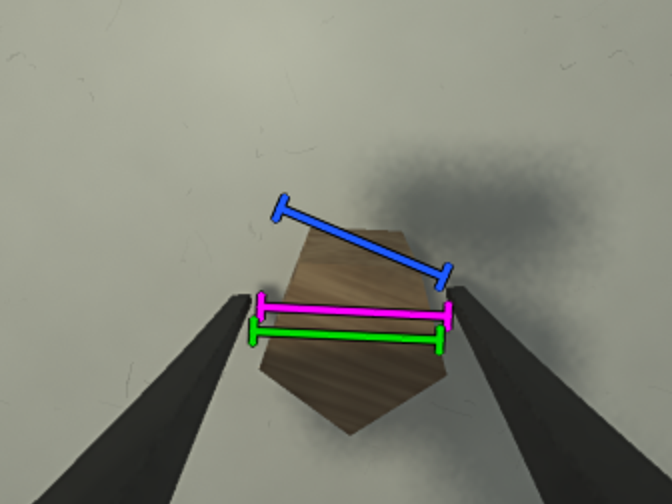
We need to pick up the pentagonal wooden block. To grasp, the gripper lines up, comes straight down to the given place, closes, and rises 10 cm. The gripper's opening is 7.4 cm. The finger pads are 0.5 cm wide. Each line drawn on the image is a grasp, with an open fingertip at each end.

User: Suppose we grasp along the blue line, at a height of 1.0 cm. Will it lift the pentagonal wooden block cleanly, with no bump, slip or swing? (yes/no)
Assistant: no
